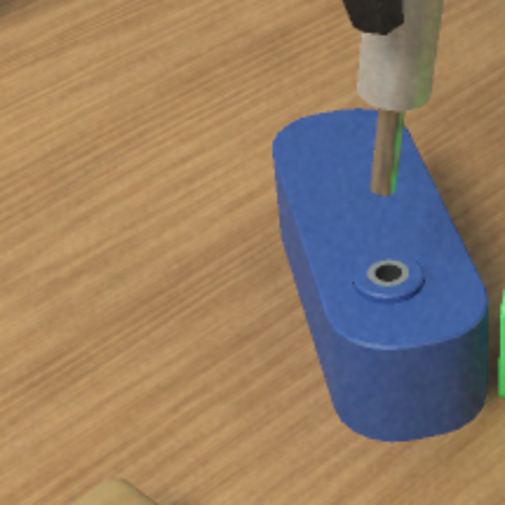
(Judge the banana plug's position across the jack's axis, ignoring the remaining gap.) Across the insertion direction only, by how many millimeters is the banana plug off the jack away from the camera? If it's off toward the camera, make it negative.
-1 mm
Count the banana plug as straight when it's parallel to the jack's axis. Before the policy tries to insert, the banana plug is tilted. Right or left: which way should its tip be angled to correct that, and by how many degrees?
Right, 7.3 degrees
